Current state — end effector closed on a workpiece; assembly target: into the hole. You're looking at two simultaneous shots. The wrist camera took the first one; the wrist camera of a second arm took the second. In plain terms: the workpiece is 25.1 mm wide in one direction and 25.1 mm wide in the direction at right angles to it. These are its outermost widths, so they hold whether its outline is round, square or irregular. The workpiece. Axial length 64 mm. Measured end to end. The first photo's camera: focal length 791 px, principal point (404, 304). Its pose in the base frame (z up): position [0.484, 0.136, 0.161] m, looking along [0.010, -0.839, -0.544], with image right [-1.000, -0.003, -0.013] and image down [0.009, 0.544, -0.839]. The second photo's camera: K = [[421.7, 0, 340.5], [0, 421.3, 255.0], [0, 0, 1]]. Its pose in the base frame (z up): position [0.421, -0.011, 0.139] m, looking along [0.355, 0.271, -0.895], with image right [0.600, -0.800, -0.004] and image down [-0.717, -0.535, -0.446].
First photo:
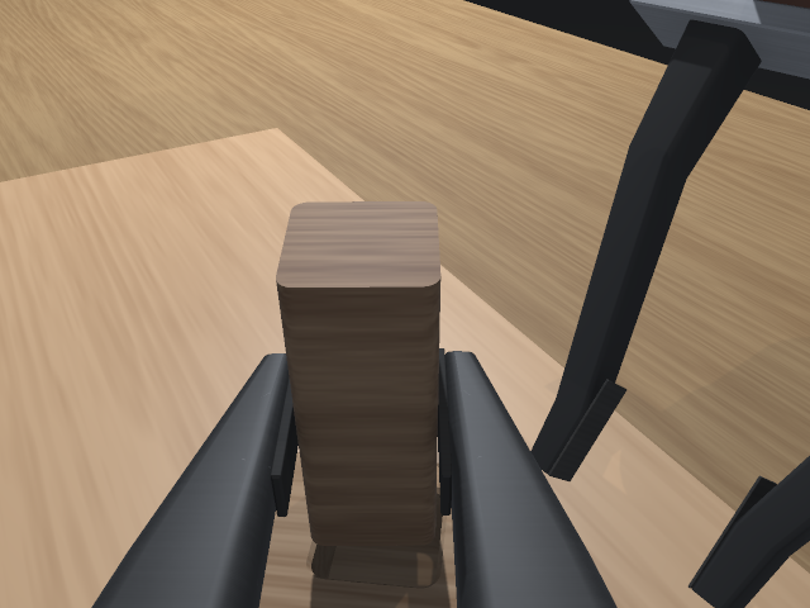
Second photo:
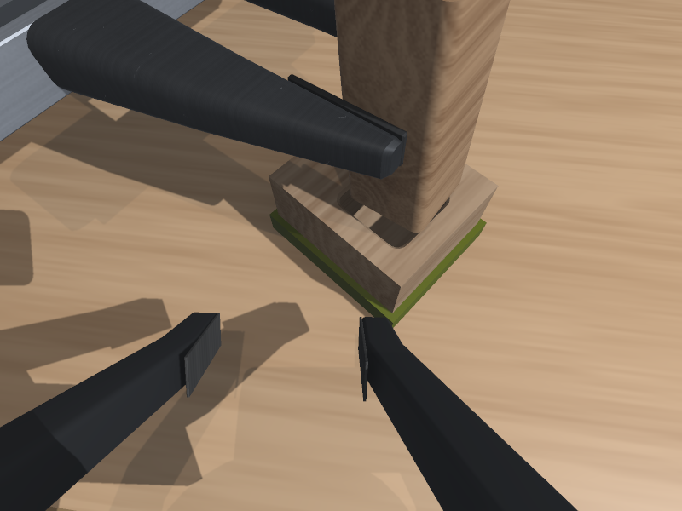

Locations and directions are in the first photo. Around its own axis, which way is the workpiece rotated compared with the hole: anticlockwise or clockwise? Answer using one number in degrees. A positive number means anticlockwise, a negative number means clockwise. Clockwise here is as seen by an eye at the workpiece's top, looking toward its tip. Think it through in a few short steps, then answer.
Across its tip, its midline runs from (315, 495) to (434, 494)
Matched to the hole, that would run from (316, 489) to (434, 500)
So it's rolled about 7° anticlockwise
Answer: 7
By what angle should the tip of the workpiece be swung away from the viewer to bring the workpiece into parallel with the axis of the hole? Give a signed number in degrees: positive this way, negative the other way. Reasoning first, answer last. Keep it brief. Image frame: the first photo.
If it were straight, the workpiece would be seen about 44° from end-on
It's seen about 39° from end-on
Its top leans 44 - 39 = 5° toward the viewer, so its tip points away from the viewer
Answer: -5
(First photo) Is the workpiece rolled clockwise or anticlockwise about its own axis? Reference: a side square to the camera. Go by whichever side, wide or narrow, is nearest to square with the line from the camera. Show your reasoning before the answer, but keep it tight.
Across its tip, its midline runs from (315, 495) to (434, 494)
Square to the camera, that would run from (315, 498) to (434, 491)
So it's rolled about 4° clockwise
Answer: Clockwise
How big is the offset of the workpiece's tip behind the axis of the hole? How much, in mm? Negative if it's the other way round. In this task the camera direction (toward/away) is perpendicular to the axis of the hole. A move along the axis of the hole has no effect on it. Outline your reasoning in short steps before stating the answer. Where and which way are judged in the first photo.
The first photo: tip at (374, 494), hole at (380, 529)
The second photo: tip at (405, 186), hole at (393, 198)
Let g be the gap along the axis, d the offset away from the first photo's camera, and s the offset to the right in the first photo
s ≈ -0.8 mm
In the first photo it looks 7.1 mm out along the axis: 0.66 g + 0.75 d = 7.1
In the second photo it looks 4.2 mm out along the axis: 0.57 g - 0.29 d - 0.77 s = 4.2
Solving: g = 7.7 mm, d = 2.7 mm
Answer: 2.7
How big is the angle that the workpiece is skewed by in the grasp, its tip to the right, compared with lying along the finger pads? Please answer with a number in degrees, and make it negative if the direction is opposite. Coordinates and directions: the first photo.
0
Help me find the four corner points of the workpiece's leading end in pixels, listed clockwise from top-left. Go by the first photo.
(320, 450), (432, 449), (435, 545), (309, 545)
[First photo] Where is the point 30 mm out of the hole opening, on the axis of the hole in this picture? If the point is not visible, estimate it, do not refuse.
(375, 422)
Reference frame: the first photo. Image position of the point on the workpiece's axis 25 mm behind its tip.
(370, 410)
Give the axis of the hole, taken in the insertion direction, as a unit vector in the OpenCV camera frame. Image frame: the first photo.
[0.01, 0.84, 0.54]
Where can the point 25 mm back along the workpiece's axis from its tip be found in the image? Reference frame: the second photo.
(411, 122)
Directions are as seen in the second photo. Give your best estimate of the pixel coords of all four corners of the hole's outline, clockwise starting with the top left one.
(335, 199), (389, 153), (451, 197), (398, 249)
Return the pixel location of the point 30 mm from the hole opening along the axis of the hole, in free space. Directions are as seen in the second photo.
(406, 130)
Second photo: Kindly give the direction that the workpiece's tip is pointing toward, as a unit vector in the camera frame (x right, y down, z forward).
[0.07, 0.49, 0.87]
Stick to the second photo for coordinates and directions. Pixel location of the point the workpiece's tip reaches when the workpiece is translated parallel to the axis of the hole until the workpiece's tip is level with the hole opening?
(402, 200)
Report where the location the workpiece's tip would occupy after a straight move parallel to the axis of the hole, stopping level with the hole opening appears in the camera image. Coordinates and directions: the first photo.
(375, 519)
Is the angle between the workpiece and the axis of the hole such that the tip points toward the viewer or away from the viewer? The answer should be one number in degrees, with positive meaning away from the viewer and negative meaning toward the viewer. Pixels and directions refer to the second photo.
-2
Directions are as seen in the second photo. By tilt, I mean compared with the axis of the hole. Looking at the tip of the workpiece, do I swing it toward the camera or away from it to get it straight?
Away
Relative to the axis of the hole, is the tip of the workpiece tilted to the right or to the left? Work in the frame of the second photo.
Right
